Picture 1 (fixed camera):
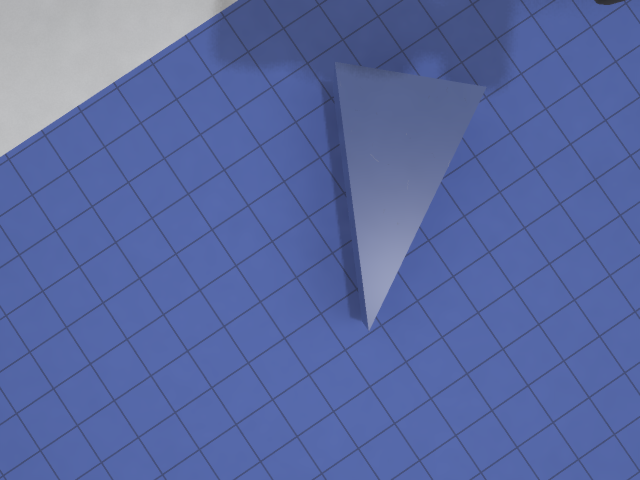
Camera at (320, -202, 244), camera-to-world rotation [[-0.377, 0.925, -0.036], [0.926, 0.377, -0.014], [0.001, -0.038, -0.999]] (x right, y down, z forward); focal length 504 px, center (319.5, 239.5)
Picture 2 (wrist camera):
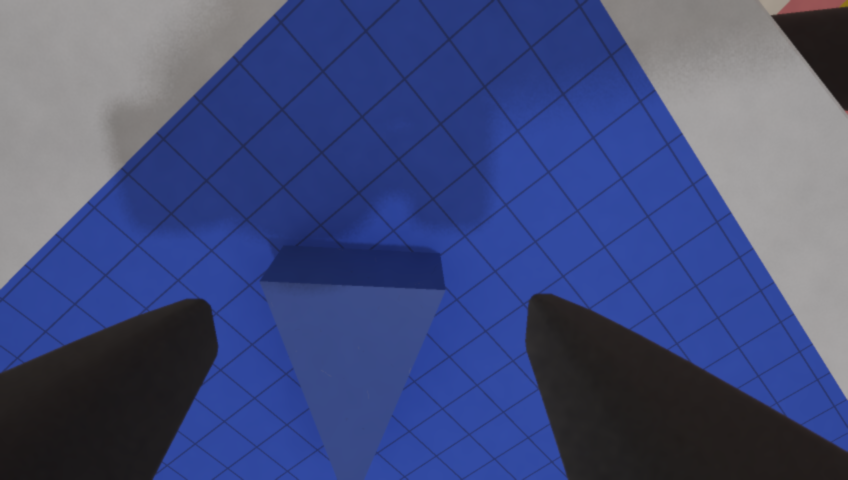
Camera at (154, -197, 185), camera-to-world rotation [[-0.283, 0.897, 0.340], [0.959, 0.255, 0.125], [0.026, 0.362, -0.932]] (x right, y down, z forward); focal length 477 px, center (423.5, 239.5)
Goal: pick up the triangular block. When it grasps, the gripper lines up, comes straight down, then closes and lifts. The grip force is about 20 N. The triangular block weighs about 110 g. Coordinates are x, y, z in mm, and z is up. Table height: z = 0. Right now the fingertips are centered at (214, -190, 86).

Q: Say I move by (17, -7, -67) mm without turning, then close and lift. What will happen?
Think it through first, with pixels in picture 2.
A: Open fingertips: (258, 266) and (454, 263)
Their height above the table: 18 mm
Way in: clear.
The fingers overlap it by 15 mm from their tips.
Width at the pads: 64 mm
Once gripped, the pads press on it head-on.
Weight: about 110 g
Center of mass: (356, 346), 35 mm horizontally from the middle of where it's gripped
The pads can hold that.
Answer: It's held firmly, and lifts cleanly.
